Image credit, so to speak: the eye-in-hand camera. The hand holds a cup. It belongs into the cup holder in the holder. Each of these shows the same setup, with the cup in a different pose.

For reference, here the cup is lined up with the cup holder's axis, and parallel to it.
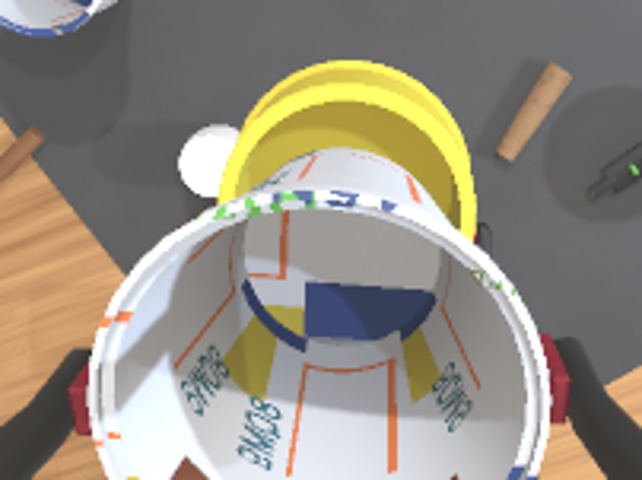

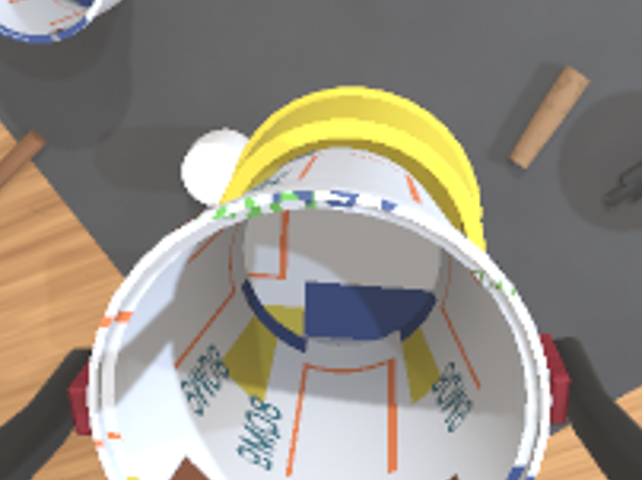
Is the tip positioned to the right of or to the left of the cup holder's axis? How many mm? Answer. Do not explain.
left, 1.2 mm
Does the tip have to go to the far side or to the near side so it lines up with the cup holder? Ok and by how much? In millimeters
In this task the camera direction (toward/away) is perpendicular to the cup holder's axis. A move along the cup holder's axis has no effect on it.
far side, 4.6 mm
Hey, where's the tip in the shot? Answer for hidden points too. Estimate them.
(342, 253)
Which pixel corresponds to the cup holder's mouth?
(347, 260)

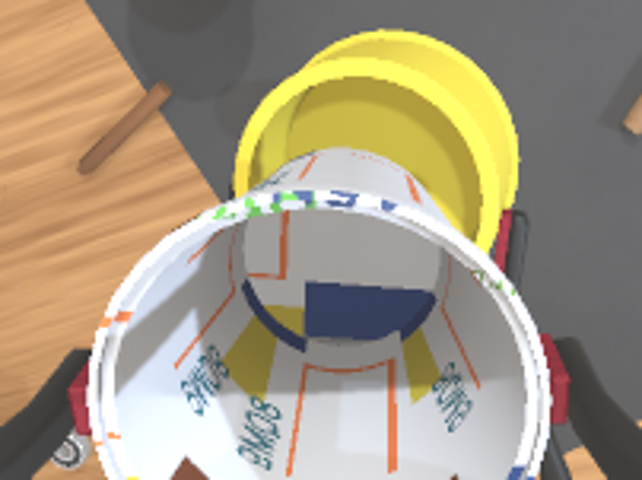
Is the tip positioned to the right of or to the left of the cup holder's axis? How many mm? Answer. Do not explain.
right, 0.1 mm
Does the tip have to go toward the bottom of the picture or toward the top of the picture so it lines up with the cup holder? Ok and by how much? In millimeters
up, 4.8 mm
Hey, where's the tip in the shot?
(342, 253)
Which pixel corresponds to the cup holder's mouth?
(362, 201)
